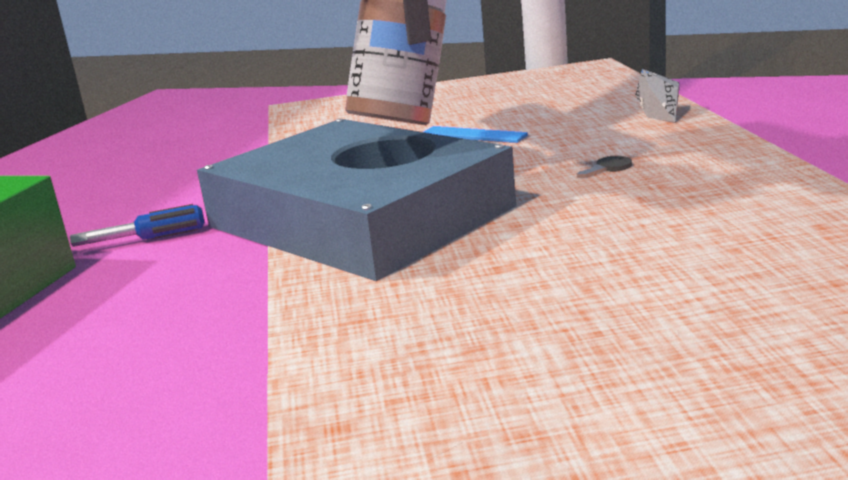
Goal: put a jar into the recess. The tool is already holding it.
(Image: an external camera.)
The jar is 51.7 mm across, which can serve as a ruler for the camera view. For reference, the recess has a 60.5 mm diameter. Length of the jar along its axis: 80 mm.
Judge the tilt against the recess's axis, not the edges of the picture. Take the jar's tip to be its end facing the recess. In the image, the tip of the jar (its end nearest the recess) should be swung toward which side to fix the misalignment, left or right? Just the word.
right

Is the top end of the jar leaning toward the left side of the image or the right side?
Right side

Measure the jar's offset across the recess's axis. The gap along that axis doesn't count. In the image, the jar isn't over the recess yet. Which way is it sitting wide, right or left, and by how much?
Right, 4.5 mm

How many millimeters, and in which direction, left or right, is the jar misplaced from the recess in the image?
4.5 mm, right

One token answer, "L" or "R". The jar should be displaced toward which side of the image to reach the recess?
L

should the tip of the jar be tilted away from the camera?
yes

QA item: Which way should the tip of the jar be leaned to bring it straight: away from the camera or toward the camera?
The tip should be leaned 16° away from the camera.
